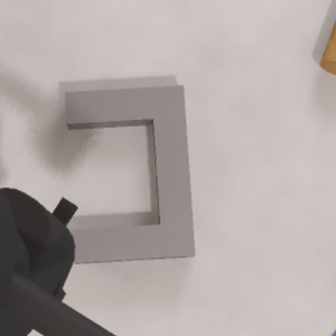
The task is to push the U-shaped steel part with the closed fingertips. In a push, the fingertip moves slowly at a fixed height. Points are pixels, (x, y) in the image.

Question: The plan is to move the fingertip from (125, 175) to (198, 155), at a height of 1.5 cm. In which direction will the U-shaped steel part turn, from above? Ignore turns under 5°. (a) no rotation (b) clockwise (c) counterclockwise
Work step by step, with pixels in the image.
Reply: In the image, it goes mostly right.
The center of mass is at (142, 174).
The push's line passes through the center of mass.
Pushing right, through the center of mass, slides it with almost no turn.
Answer: a
